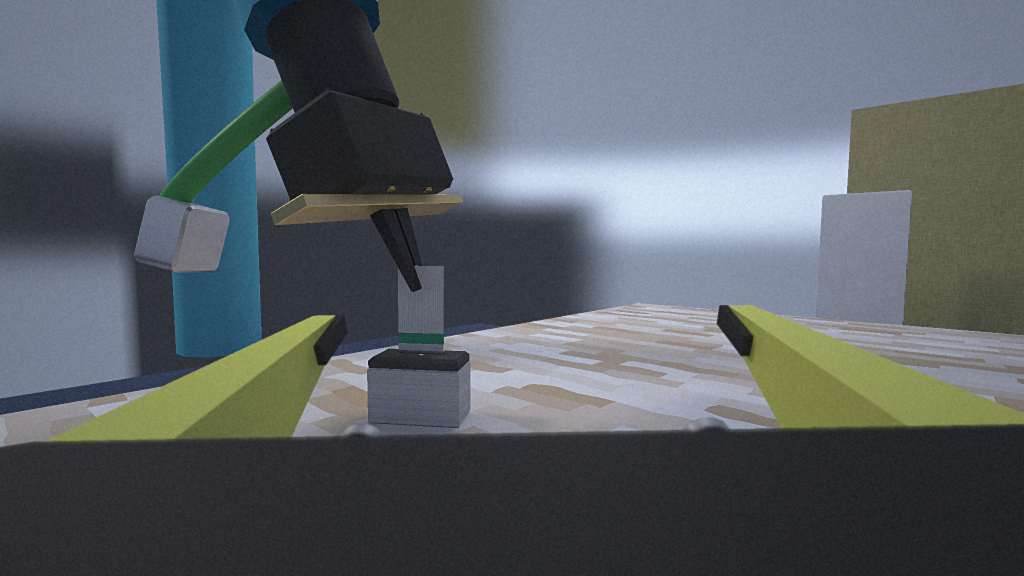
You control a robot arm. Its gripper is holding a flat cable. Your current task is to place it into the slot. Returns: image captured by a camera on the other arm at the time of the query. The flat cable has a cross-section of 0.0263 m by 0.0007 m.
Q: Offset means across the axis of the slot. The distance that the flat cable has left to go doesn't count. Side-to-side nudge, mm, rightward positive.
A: 1.4 mm
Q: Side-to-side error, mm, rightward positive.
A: -1.4 mm
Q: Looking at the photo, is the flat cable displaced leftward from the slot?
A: Yes
